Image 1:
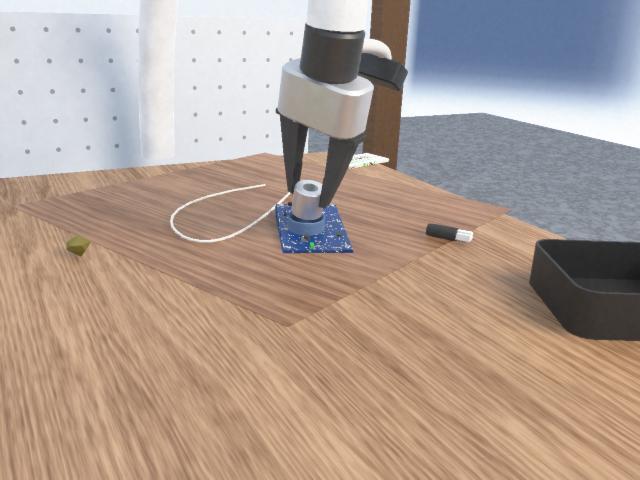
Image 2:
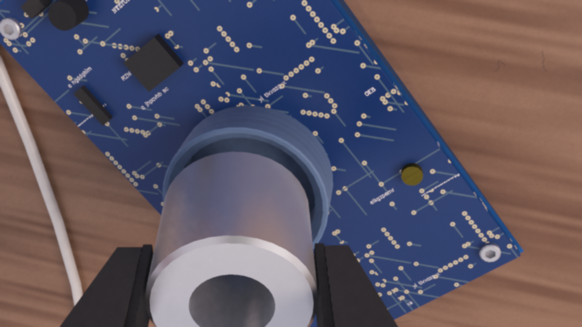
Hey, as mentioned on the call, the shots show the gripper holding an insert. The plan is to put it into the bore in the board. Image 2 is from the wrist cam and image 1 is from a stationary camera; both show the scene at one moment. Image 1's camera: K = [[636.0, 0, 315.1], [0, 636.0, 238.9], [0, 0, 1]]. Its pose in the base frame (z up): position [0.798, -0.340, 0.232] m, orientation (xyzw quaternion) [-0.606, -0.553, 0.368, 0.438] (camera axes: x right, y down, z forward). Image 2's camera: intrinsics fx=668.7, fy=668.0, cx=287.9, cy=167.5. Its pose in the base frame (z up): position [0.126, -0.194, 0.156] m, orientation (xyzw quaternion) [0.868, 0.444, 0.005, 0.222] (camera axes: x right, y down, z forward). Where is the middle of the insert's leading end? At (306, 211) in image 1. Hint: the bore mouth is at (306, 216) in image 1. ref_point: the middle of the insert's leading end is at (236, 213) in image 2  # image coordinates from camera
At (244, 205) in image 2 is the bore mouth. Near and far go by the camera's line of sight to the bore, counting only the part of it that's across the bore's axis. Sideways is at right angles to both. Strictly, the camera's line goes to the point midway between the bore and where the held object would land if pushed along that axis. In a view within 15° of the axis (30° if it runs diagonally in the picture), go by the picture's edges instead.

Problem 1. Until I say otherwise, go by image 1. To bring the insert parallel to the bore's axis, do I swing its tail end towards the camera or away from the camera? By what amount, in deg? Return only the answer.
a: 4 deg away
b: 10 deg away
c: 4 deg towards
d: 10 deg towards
b
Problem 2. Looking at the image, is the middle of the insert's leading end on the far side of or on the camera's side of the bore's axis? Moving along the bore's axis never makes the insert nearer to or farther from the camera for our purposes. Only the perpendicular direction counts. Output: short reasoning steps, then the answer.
Image 1: leading end at (306, 211), bore at (306, 216)
Image 2: leading end at (236, 213), bore at (244, 205)
Let g be the gap along the axis, d the offset away from image 1's camera, and s the offset to the right in image 1
s ≈ -0.1 mm
In image 1 it looks 5.2 mm out along the axis: 0.92 g + 0.39 d = 5.2
In image 2 it looks -0.9 mm across the axis (right is positive): -0.79 d + 0.61 s = -0.9
Solving: g = 5.2 mm, d = 1.1 mm
Final answer: Far side
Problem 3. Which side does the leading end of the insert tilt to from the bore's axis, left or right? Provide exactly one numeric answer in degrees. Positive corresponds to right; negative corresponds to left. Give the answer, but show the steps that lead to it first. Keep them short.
Leading end at (306, 211)
20 mm back along its center line: (309, 195)
If it were straight, that would be at (307, 193)
The difference has a component of 1.8 px right
At about 0.96 px/mm, that's 1.8 / 0.96 = 1.9 mm
Its tail end leans asin(1.9 / 20) = 5° that way, so its leading end points left
Final answer: -5
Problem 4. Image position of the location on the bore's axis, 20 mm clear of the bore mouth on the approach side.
(307, 198)
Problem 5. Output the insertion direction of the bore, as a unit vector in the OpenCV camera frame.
[-0.05, 0.91, 0.42]
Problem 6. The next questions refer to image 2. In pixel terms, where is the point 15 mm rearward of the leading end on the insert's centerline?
(234, 256)
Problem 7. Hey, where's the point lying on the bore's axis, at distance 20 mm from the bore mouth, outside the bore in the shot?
(224, 253)
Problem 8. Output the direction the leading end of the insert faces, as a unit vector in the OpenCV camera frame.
[-0.04, -0.54, 0.84]
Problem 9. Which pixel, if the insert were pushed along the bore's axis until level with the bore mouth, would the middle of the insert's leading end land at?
(241, 202)
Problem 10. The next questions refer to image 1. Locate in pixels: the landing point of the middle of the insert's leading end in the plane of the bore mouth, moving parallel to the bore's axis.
(306, 215)
